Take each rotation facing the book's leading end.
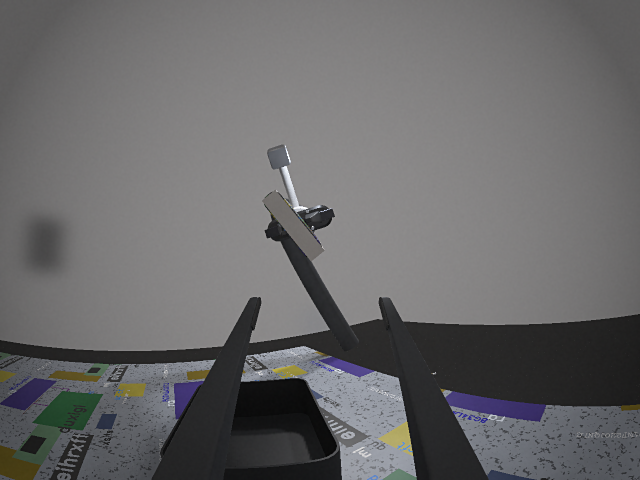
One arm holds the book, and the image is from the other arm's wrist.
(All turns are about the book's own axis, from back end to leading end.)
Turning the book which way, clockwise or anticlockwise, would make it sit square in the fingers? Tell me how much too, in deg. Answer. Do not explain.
21° clockwise
